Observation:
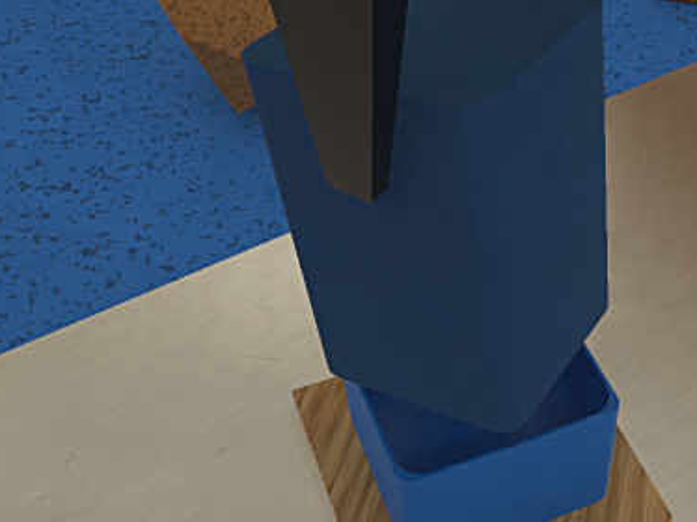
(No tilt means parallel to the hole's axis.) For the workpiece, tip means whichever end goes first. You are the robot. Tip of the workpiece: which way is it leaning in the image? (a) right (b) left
a
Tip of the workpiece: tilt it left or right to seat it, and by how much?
Left by 4.6°
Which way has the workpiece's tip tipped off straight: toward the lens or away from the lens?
Toward the lens, by 7.8°.
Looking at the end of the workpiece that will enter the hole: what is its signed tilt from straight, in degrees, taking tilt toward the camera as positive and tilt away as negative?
7.8°
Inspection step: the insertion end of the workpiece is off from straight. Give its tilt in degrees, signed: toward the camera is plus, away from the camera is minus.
7.8°
